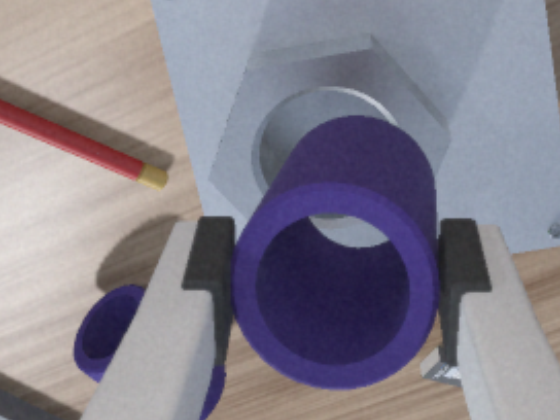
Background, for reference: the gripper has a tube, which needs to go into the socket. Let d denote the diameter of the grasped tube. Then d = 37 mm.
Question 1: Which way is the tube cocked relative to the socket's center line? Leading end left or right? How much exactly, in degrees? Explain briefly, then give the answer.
Leading end at (358, 192)
50 mm back along its center line: (335, 276)
If it were straight, that would be at (362, 327)
The difference has a component of 27.3 px left
At about 5.55 px/mm, that's 27.3 / 5.55 = 4.9 mm
Its tail end leans asin(4.9 / 50) = 6° that way, so its leading end points right
Answer: Right, 6°

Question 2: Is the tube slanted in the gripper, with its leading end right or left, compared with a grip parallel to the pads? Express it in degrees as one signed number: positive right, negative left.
6

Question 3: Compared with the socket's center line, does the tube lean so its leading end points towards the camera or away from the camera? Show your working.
Leading end at (358, 192)
50 mm back along its center line: (335, 276)
If it were straight, that would be at (362, 327)
The difference has a component of 46.9 px towards the camera
At about 4.85 px/mm, that's 46.9 / 4.85 = 9.7 mm
Its tail end leans asin(9.7 / 50) = 11° that way, so its leading end points away from the camera
Answer: Away

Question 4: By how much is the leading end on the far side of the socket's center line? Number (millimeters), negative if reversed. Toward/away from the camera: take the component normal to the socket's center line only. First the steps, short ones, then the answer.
Leading end at (358, 192), socket at (329, 159)
Gap along the axis ≈ 32.3 mm
Pushed straight in, it lands at (355, 134)
Its miss has a component of 24.7 px towards the camera
Scale that way ≈ 3.33 px/mm
Offset = 24.7 / 3.33 = 7.4 mm
Answer: -7.4
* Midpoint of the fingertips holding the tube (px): (337, 255)
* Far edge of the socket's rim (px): (329, 222)
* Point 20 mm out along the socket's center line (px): (327, 194)
